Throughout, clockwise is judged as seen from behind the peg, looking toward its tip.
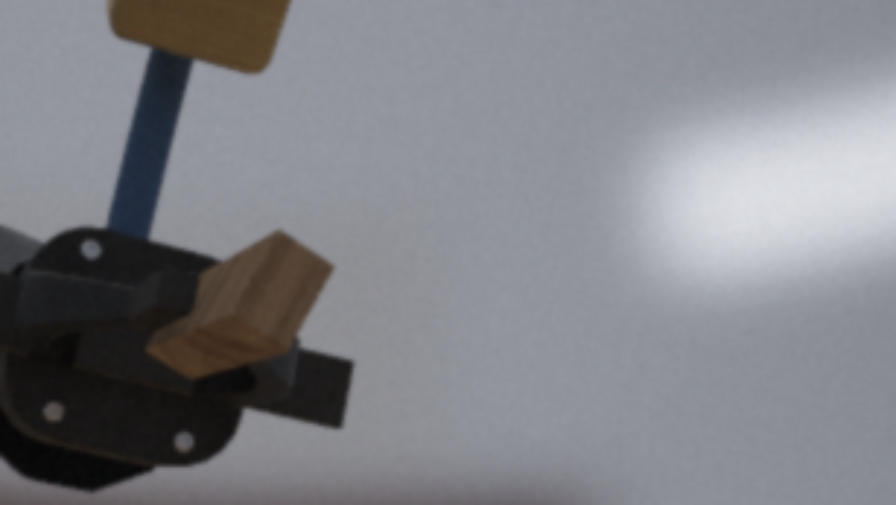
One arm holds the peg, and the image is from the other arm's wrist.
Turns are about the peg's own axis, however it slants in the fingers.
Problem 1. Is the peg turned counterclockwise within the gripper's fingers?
Yes
